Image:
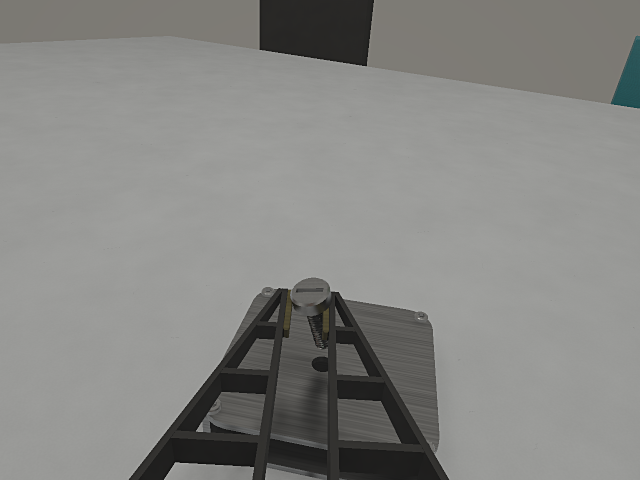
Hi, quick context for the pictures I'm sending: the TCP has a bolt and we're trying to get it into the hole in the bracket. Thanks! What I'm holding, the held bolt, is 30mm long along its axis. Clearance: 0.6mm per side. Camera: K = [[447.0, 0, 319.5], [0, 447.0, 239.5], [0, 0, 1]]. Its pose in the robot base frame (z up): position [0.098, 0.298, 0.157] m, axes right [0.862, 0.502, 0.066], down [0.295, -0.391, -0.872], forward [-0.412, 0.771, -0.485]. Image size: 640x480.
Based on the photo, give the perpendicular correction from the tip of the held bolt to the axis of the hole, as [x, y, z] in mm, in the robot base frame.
[0.7, -1.1, 0.0]
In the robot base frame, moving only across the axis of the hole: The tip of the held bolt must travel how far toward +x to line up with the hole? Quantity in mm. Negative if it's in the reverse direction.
0.7
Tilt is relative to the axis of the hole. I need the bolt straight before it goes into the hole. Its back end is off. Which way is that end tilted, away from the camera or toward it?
Toward the camera.
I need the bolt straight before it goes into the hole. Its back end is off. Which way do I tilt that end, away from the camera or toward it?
Away from the camera.
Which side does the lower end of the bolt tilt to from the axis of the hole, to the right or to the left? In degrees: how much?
Right, 14°
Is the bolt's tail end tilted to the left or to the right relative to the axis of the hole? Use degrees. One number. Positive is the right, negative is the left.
-14
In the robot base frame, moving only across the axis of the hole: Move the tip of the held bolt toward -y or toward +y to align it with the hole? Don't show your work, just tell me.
-y
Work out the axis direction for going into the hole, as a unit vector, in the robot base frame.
[0.00, 0.00, -1.00]
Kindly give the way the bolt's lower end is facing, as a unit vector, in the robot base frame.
[0.14, 0.25, -0.96]
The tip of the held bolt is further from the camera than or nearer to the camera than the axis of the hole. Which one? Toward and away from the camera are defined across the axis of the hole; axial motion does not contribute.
Further
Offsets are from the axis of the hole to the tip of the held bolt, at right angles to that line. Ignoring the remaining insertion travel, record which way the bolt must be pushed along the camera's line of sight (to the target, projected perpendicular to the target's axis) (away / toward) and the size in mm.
Toward, 1.3 mm
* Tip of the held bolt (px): [324, 342]
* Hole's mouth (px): [322, 364]
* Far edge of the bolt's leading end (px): [324, 334]
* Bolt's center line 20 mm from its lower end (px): [314, 309]
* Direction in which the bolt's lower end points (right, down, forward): [0.19, 0.78, 0.60]
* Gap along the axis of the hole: 11.0 mm
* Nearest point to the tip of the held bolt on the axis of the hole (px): [324, 344]
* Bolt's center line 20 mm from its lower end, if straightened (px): [327, 303]
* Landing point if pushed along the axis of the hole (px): [322, 361]
